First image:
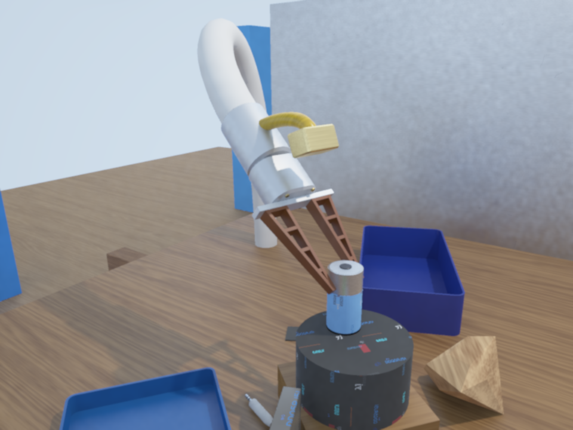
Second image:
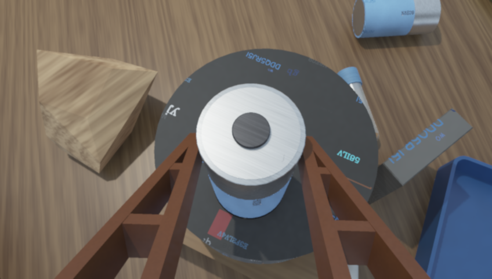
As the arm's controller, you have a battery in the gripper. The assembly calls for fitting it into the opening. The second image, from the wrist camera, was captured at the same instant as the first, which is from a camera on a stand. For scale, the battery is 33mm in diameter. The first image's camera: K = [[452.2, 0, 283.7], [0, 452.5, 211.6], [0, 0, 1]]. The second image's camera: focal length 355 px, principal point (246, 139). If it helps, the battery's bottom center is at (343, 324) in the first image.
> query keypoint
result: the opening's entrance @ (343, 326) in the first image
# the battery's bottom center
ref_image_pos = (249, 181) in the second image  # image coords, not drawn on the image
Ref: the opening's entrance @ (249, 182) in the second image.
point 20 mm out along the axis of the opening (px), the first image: (344, 307)
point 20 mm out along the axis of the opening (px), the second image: (249, 171)
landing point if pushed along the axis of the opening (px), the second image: (249, 182)
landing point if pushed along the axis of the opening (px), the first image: (343, 326)
